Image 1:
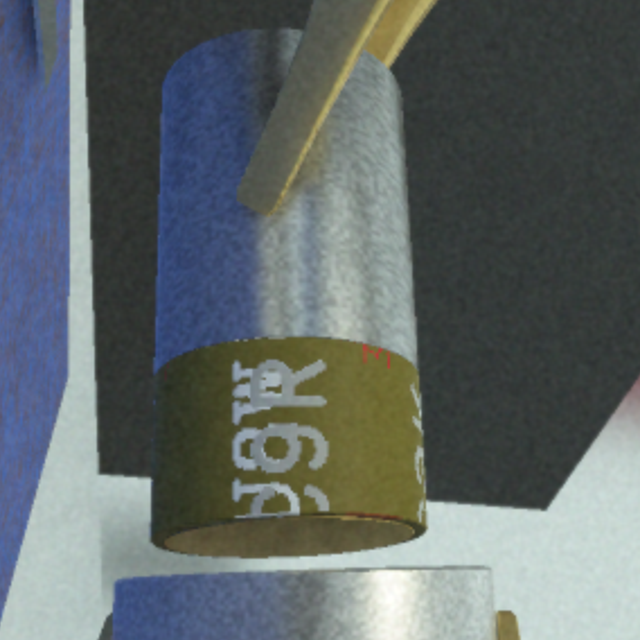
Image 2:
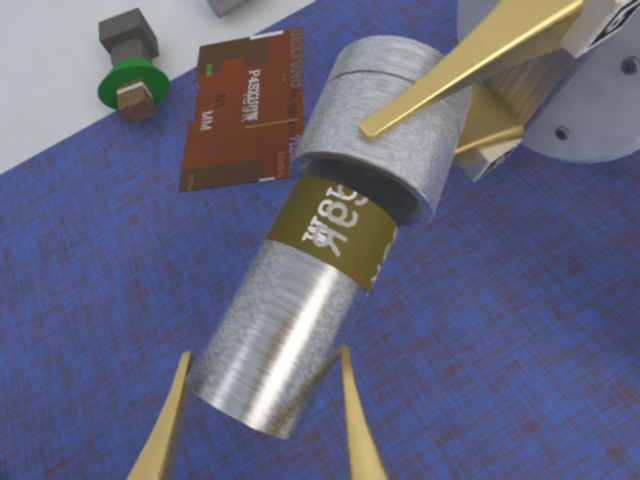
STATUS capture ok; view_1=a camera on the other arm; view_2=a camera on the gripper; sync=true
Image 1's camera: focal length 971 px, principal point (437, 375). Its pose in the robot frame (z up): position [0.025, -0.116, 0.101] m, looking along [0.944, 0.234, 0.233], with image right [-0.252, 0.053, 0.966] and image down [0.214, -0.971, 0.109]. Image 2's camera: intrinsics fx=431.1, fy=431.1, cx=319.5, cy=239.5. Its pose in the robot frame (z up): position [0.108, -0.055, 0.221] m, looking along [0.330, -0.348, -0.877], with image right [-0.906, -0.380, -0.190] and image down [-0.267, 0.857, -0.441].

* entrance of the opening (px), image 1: (308, 573)
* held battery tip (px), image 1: (291, 540)
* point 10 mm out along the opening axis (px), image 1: (308, 487)
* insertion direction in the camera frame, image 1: [0.04, 0.98, -0.21]
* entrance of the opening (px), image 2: (358, 196)
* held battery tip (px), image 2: (345, 208)
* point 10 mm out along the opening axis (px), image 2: (346, 227)
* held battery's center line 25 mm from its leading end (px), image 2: (306, 284)
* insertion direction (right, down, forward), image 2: [0.36, -0.89, 0.27]
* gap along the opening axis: 4 mm
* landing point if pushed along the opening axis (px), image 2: (350, 196)
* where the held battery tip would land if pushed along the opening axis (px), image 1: (291, 574)
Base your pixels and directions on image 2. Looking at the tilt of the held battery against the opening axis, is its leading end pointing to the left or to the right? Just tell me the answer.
right
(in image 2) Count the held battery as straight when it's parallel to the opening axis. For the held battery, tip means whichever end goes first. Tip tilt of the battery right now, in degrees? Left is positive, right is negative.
-6°
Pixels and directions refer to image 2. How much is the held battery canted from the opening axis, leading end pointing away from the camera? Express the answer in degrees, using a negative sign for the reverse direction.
-2
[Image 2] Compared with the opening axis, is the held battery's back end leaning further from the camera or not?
yes
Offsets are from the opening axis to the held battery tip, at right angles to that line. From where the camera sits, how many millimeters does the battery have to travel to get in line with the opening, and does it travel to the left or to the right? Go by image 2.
2 mm, to the right
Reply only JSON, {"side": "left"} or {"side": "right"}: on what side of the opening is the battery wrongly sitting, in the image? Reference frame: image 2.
{"side": "left"}
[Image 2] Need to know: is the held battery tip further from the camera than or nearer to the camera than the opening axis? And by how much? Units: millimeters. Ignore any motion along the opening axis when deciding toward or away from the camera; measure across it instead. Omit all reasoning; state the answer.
2 mm further
